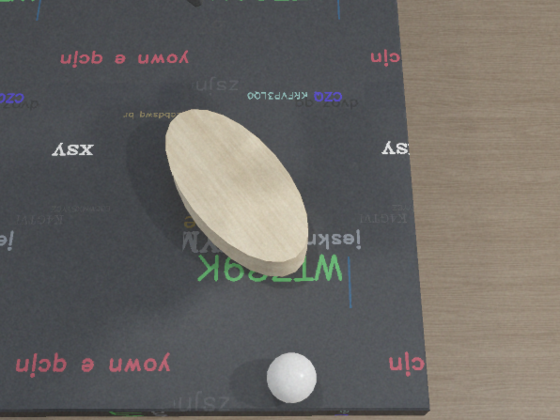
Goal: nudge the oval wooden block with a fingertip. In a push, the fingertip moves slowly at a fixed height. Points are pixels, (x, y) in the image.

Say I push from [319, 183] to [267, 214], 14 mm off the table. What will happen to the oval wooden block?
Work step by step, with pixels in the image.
In the image, it goes mostly left.
The center of mass is at [236, 191].
The push's line passes below the center of mass.
Pushing left, below the center of mass, turns it clockwise.
Answer: It slides, and turns clockwise by about 25° (seen from above).
